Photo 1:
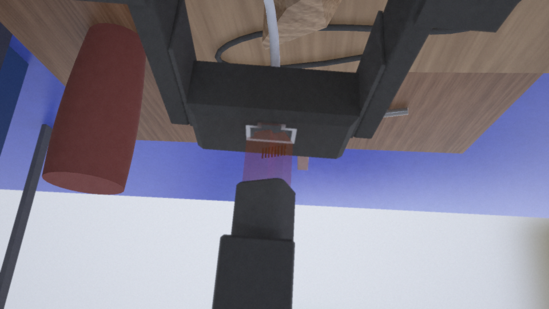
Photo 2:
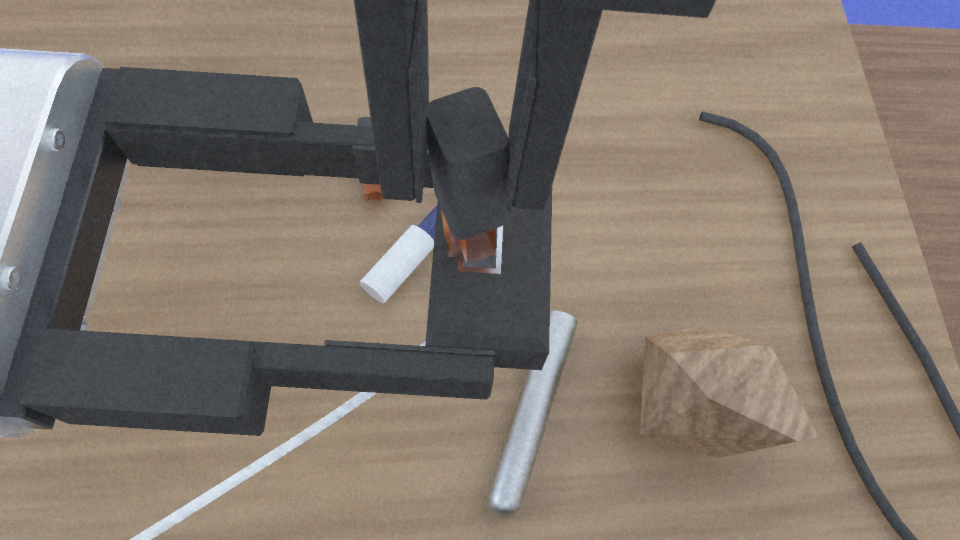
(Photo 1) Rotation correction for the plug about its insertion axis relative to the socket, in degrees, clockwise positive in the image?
+24
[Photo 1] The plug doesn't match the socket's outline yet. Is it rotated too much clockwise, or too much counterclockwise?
It's rotated too much counterclockwise.
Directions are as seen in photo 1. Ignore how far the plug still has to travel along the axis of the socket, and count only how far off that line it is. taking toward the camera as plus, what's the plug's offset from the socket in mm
+2 mm
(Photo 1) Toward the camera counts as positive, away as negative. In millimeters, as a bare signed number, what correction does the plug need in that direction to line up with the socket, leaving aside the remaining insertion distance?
-2
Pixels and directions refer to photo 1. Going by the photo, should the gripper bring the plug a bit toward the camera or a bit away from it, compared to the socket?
A bit away from the camera, 2 mm.
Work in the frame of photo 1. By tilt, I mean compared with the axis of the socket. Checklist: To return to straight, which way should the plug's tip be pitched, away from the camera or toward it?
The tip should be pitched 3° toward the camera.
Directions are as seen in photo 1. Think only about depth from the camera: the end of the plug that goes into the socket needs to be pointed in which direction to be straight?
Toward the camera
